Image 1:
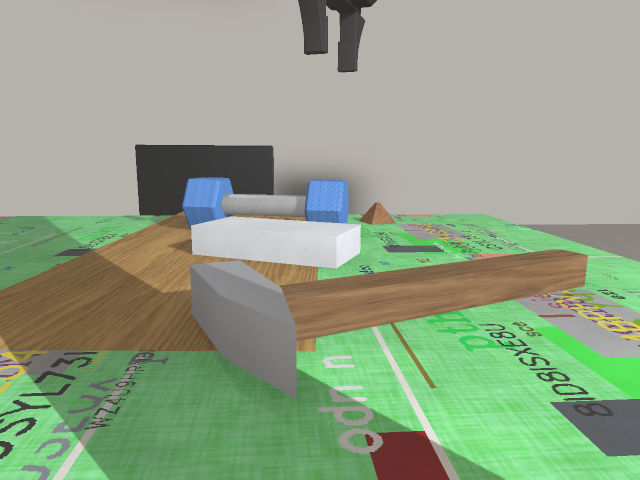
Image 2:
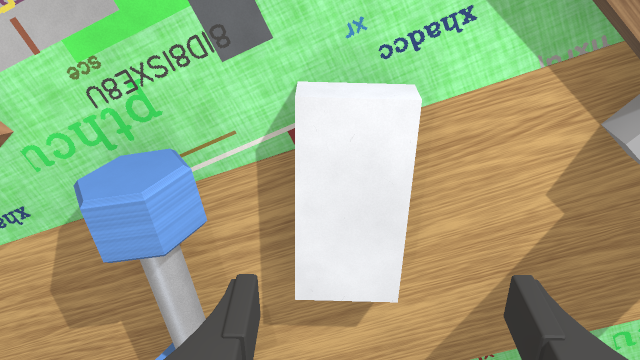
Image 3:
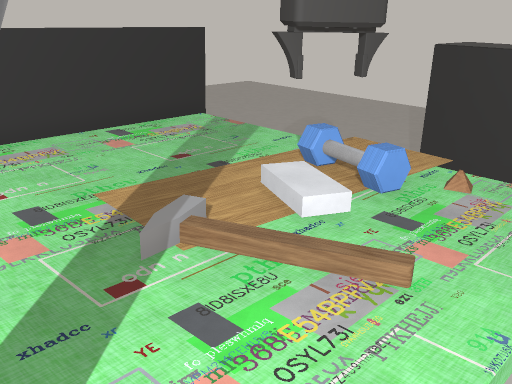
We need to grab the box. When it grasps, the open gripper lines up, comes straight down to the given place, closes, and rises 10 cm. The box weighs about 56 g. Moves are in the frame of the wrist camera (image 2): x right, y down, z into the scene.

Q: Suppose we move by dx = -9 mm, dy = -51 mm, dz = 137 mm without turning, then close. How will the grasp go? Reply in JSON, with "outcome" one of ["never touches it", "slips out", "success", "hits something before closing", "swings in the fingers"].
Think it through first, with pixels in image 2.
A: Open fingertips: (271, 150) and (402, 150)
Their height above the table: 13 mm
Way in: a finger hits the box at (408, 146).
Answer: {"outcome": "hits something before closing"}

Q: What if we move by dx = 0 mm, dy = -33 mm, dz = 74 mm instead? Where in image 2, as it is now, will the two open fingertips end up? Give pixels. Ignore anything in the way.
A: (278, 182) and (446, 182)

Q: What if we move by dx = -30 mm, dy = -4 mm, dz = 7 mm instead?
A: (166, 277) and (402, 277)
